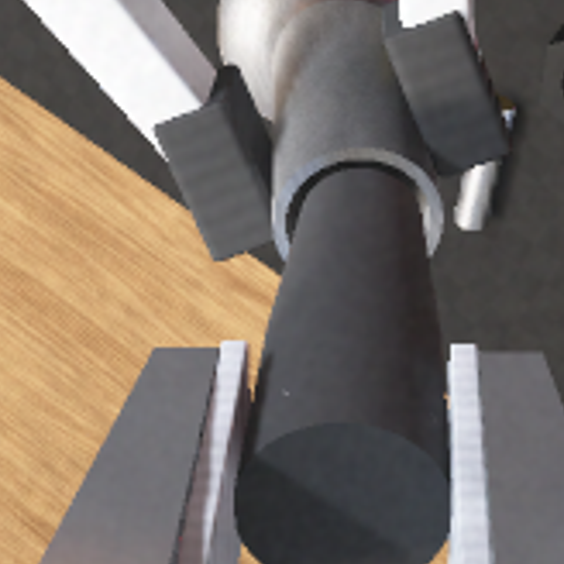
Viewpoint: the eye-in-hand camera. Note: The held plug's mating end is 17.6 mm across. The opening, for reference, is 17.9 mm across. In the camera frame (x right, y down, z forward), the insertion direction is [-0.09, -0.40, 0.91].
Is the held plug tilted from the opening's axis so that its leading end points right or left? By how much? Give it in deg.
5.1° right

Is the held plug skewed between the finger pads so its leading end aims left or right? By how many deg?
0.0°

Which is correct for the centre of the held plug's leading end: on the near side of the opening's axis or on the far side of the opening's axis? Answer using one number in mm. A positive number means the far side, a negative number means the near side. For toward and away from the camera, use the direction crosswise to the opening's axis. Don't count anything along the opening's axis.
-5.9

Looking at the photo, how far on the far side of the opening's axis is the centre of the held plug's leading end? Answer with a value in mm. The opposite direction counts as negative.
-5.9

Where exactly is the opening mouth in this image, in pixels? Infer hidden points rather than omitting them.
(358, 222)

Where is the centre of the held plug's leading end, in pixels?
(361, 221)

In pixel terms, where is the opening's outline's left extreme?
(285, 230)

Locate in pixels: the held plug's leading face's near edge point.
(356, 168)

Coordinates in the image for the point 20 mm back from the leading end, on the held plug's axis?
(354, 329)

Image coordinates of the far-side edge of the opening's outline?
(364, 282)

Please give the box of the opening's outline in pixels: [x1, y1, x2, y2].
[285, 159, 430, 283]

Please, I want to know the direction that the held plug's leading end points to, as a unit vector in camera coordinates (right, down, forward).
[0.00, -0.40, 0.92]

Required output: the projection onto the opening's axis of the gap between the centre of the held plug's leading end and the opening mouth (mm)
9.1

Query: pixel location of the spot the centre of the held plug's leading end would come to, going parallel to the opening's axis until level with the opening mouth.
(357, 180)

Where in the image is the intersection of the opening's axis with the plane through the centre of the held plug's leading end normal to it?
(362, 265)
